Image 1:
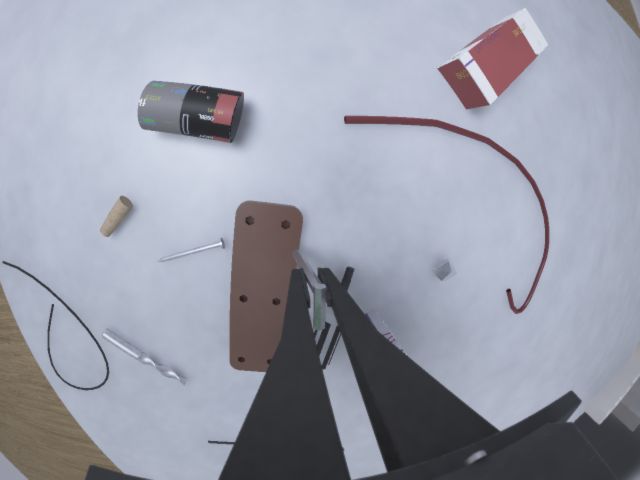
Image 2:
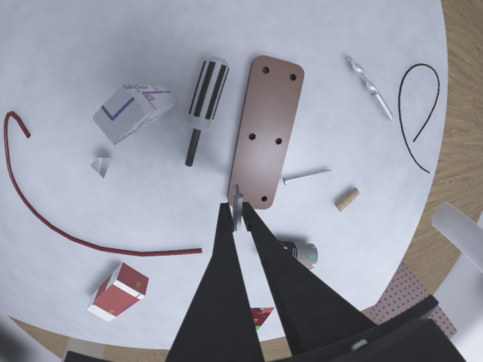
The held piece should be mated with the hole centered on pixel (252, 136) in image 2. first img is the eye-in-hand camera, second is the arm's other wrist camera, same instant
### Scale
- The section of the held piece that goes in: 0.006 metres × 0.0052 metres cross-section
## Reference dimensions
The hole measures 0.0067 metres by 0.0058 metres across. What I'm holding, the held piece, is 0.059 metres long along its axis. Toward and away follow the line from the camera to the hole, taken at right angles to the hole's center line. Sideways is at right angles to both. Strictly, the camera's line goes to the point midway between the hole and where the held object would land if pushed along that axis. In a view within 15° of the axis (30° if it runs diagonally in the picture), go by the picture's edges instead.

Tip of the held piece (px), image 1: (296,253)
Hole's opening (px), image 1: (276,301)
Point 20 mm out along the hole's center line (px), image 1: (277,315)
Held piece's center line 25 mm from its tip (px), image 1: (305,267)
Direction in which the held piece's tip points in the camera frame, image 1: [-0.27, -0.30, 0.92]
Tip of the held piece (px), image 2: (235,186)
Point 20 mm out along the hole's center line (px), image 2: (257,142)
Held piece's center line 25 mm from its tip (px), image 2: (236,200)
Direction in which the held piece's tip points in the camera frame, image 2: [-0.04, -0.42, 0.91]
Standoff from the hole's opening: 12.1 mm
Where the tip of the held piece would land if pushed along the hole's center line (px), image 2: (233,180)
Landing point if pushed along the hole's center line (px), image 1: (295,247)
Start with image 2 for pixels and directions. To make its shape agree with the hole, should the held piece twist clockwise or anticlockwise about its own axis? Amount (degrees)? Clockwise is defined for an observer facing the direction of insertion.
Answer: Hard to tell from this view: probably between 34 degrees clockwise and 2 degrees clockwise. A closer look or another angle would help.
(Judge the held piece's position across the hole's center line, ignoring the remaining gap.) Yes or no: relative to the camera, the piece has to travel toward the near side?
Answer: Yes
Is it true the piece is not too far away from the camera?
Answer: No
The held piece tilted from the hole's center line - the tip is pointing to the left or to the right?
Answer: Right
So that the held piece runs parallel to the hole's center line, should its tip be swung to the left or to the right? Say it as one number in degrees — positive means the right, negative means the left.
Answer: -5
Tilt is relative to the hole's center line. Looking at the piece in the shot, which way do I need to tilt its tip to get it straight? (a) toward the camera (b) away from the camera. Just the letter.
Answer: a
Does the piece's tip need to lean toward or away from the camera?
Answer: It needs to lean toward the camera.
